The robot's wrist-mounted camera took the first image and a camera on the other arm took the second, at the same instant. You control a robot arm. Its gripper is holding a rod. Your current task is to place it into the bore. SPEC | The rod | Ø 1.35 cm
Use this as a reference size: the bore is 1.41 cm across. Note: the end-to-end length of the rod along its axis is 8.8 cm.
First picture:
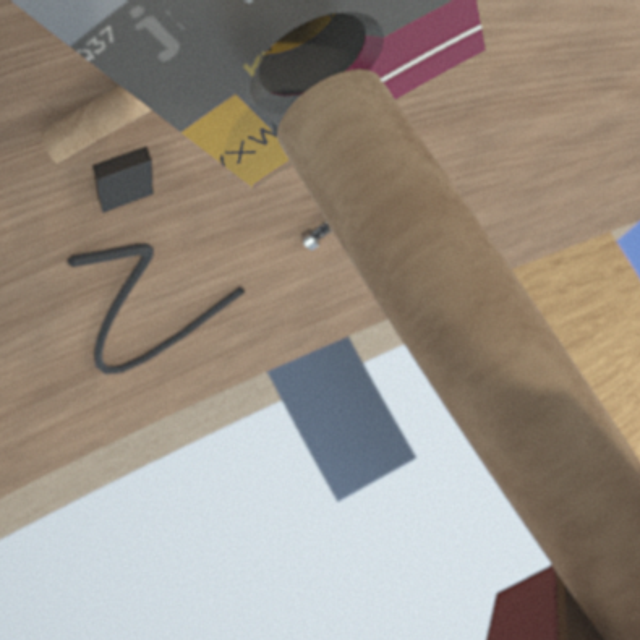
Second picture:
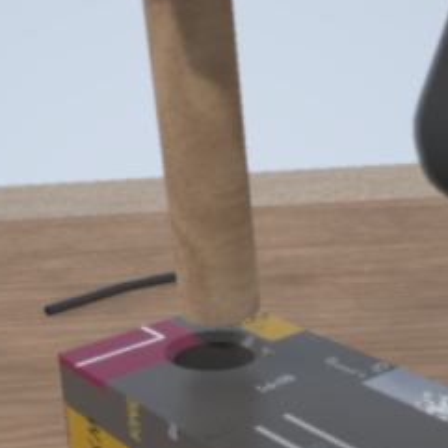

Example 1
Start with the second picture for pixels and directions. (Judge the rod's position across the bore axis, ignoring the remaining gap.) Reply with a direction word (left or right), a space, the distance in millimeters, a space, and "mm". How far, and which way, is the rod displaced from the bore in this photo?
right 1 mm

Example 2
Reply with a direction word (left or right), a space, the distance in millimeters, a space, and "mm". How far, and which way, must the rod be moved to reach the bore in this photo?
left 1 mm

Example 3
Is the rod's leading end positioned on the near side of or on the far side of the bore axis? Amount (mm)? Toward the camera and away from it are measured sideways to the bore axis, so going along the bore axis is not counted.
0 mm
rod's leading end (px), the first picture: (330, 112)
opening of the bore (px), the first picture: (318, 65)
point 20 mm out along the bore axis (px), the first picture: (392, 195)
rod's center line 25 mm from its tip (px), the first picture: (446, 289)
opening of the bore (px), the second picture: (214, 349)
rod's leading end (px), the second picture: (220, 309)
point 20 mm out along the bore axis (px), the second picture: (208, 237)
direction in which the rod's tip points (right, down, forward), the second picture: [0.11, 0.93, 0.36]
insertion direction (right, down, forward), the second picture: [0.05, 0.94, 0.35]
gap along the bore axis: 7 mm
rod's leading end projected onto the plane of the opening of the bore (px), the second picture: (222, 348)
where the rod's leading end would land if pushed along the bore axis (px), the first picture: (306, 69)
